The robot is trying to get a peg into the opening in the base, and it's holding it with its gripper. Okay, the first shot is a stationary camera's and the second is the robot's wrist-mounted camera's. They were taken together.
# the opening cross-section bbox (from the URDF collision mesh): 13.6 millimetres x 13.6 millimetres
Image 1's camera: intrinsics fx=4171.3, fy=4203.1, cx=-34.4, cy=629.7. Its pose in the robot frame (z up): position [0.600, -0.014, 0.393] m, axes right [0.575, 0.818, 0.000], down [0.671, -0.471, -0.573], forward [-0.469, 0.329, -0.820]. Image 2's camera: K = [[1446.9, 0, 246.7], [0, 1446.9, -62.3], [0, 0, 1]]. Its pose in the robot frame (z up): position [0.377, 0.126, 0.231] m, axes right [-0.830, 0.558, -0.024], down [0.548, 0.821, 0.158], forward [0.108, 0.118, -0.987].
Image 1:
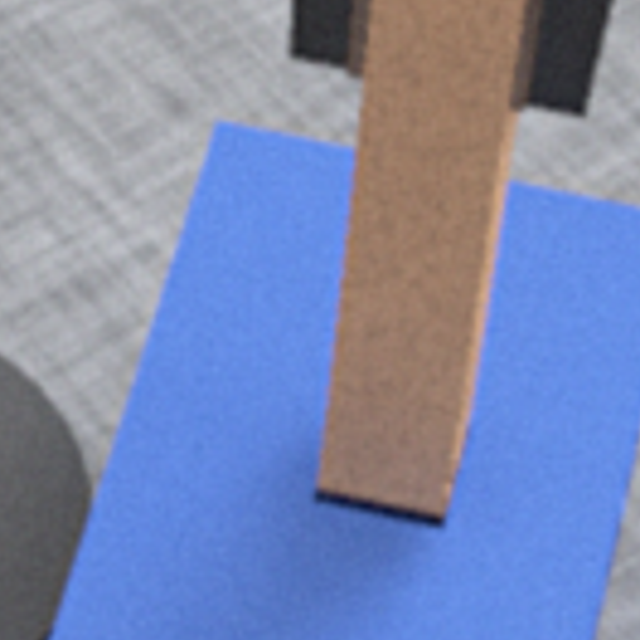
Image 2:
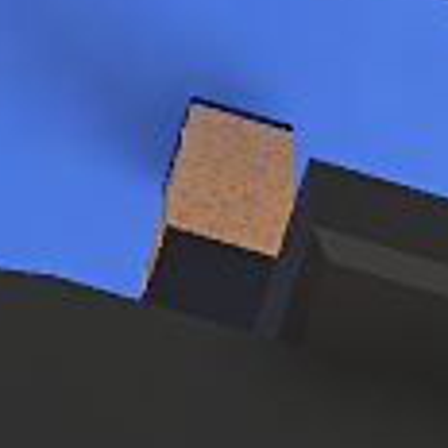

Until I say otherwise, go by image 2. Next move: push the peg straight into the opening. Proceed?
Yes. It's lined up and straight, so guide it straight in.
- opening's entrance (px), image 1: x=391, y=463
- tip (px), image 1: x=394, y=450
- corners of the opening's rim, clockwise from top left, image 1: x=340, y=398, x=470, y=426, x=443, y=530, x=311, y=501
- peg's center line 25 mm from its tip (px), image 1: x=415, y=292
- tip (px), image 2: x=227, y=165
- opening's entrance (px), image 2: x=227, y=159
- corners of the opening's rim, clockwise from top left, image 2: x=191, y=95, x=294, y=125, x=263, y=223, x=161, y=193
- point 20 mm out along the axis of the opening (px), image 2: x=220, y=214
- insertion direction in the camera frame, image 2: [0.02, -0.16, 0.99]
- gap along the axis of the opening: 0.002 m
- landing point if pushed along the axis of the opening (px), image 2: x=227, y=160
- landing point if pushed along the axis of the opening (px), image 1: x=392, y=463
